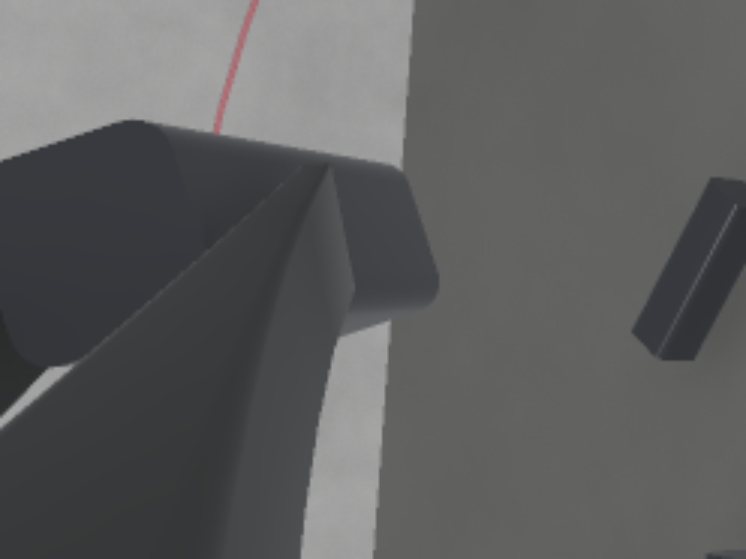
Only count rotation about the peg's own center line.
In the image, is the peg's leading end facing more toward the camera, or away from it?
away
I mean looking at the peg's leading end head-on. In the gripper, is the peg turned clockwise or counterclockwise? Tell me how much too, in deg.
17° clockwise
